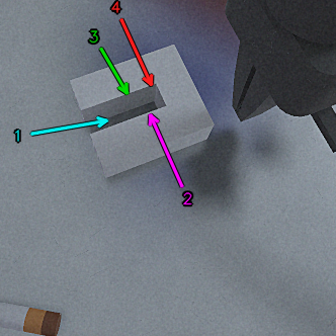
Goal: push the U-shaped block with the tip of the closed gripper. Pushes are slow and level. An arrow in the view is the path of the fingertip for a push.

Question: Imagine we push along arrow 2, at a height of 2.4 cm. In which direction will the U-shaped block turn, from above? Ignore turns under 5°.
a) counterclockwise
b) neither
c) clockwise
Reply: b
